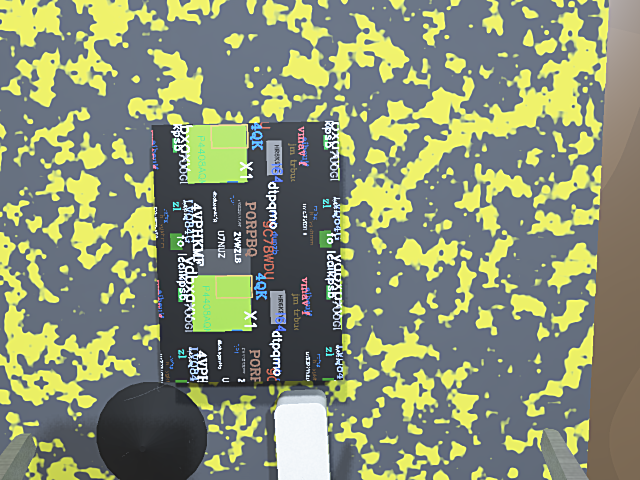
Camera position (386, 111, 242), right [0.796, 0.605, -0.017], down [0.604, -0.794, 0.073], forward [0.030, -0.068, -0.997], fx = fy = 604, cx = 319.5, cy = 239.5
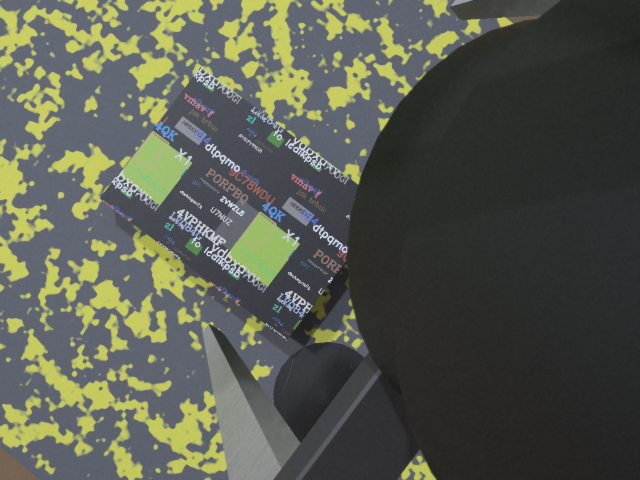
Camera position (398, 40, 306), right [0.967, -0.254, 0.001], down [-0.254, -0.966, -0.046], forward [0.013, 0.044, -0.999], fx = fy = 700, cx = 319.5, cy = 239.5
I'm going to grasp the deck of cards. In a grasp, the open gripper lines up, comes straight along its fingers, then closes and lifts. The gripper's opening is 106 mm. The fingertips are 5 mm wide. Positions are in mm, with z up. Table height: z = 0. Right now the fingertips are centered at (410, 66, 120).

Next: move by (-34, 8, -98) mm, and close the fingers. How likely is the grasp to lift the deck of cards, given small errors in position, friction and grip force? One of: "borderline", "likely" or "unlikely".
borderline

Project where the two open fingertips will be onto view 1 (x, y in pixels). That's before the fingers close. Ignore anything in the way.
(101, 261) and (388, 257)

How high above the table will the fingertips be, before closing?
22 mm
